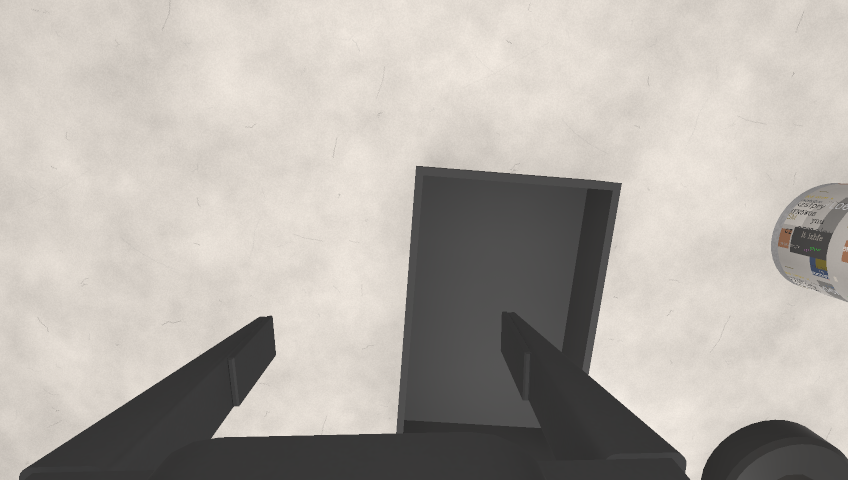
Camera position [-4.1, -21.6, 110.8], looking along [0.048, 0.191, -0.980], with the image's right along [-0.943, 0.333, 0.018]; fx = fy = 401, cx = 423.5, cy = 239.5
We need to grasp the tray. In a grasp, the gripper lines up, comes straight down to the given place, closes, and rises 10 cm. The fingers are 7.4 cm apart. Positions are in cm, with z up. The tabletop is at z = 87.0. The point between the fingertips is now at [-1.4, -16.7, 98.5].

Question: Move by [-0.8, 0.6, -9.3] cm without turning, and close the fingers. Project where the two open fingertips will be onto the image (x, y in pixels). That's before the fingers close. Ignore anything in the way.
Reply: [350, 268] and [483, 265]

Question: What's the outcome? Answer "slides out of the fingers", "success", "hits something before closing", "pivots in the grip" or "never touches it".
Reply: success

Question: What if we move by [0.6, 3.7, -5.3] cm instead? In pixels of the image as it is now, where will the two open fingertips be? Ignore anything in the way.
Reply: [332, 358] and [488, 355]

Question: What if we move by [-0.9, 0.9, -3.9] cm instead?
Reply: [333, 307] and [507, 304]

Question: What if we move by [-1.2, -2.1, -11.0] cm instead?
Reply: [344, 216] and [471, 214]

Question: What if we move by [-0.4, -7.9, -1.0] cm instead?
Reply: [197, 96] and [433, 94]

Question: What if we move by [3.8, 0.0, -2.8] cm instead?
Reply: [212, 334] and [397, 331]

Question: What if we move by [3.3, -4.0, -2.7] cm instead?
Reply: [175, 241] and [372, 238]

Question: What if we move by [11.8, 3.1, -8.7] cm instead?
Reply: [157, 383] and [288, 380]

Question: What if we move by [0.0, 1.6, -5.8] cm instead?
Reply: [330, 313] and [486, 310]
